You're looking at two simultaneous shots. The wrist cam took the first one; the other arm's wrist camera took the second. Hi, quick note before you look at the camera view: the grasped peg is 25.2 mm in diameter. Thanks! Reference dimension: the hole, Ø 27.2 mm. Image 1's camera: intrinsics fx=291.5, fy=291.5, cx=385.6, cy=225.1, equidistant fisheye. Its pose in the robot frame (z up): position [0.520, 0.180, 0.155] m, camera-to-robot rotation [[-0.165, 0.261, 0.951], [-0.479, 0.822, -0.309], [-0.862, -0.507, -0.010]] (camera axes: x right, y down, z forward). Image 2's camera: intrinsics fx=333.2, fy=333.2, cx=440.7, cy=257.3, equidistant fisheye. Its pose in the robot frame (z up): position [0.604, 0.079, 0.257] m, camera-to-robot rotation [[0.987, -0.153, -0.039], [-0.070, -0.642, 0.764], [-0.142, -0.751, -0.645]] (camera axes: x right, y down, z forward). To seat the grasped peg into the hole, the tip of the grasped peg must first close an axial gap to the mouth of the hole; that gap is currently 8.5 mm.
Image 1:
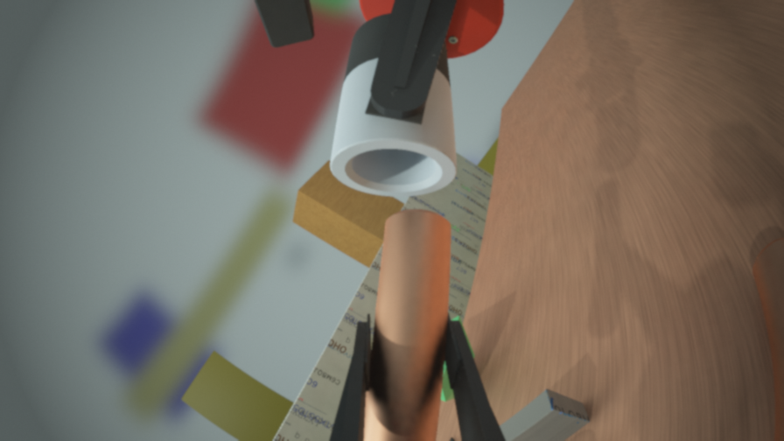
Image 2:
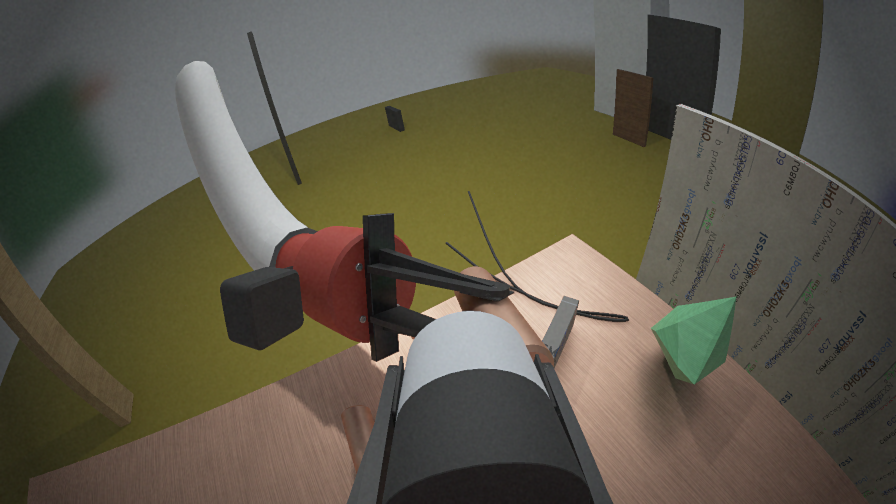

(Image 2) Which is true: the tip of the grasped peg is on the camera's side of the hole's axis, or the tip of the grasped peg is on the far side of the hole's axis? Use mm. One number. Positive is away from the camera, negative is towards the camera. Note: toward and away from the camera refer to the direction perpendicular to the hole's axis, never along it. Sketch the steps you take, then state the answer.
Image 2: tip at [525, 375], hole at [467, 365]
Image 1: tip at [418, 221], hole at [393, 173]
Let g be the gap along the axis, d the offset away from image 2's camera, and s the offset to the right in image 2
s ≈ 19.0 mm
In image 2 it looks -7.1 mm out along the axis: 0.55 g - 0.83 d + 0.13 s = -7.1
In image 1 it looks 17.9 mm out along the axis: 0.9 g + 0.13 d + 0.42 s = 17.9
Solving: g = 8.5 mm, d = 17.2 mm
Final answer: 17.2

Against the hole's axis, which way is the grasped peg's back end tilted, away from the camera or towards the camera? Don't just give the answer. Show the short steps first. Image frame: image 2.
Tip at [525, 375]
50 mm back along its center line: [491, 316]
If it were straight, that would be at [503, 320]
The difference has a component of 7.8 px towards the camera
At about 1.75 px/mm, that's 7.8 / 1.75 = 4.5 mm
Its back end leans asin(4.5 / 50) = 5° that way, so its tip points away from the camera
Final answer: towards

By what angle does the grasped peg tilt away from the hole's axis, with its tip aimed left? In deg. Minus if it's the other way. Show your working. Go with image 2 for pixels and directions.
Tip at [525, 375]
50 mm back along its center line: [491, 316]
If it were straight, that would be at [503, 320]
The difference has a component of 10.9 px left
At about 1.97 px/mm, that's 10.9 / 1.97 = 5.5 mm
Its back end leans asin(5.5 / 50) = 6° that way, so its tip points right
Final answer: -6
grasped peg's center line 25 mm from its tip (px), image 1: [414, 285]
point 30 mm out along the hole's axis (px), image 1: [388, 267]
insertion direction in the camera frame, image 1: [0.05, -0.96, 0.27]
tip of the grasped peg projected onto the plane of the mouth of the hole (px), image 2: [531, 388]
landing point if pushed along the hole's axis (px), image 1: [418, 200]

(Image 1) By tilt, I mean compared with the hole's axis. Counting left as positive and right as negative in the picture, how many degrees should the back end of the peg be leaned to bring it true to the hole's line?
-3°
